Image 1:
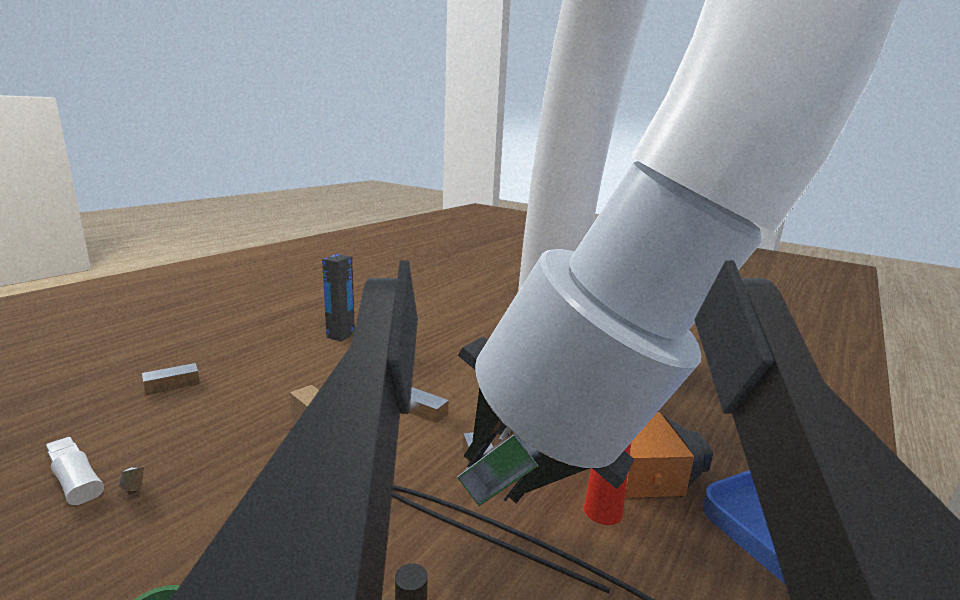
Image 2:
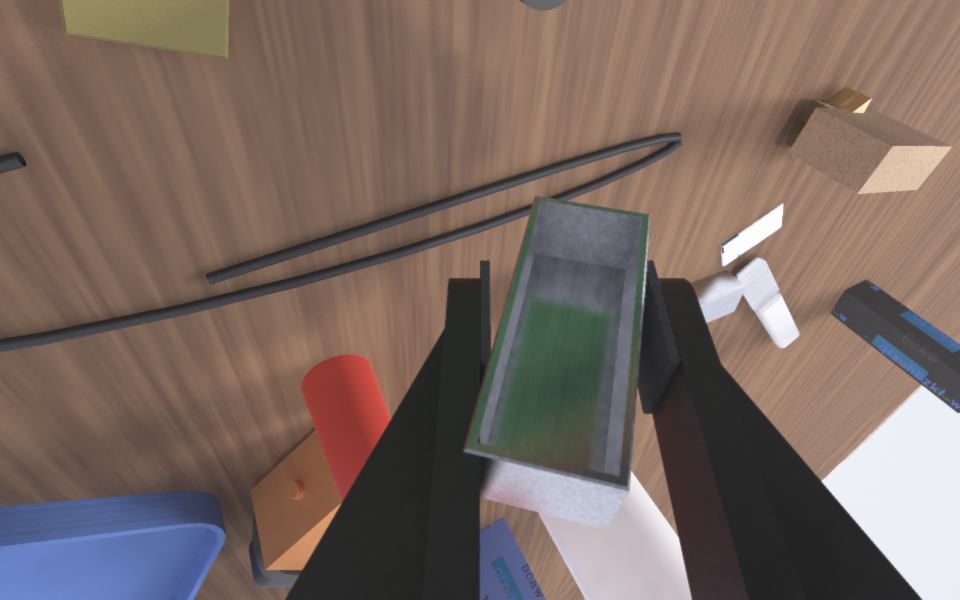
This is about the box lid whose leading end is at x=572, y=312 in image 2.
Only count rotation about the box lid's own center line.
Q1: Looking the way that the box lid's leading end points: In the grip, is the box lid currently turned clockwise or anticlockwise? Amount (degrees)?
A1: 14.0° anticlockwise
